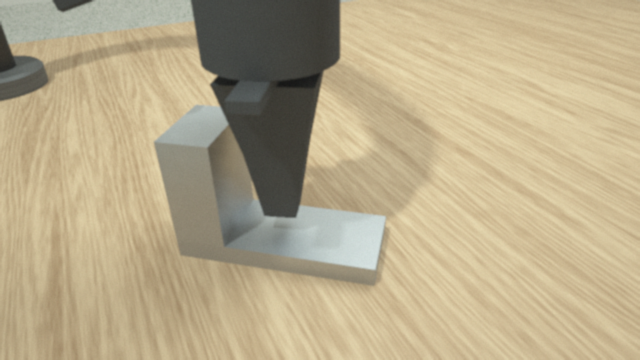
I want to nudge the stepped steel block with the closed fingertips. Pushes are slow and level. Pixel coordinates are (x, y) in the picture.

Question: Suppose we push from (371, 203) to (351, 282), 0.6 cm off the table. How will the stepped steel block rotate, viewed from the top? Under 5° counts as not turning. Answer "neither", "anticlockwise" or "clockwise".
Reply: clockwise
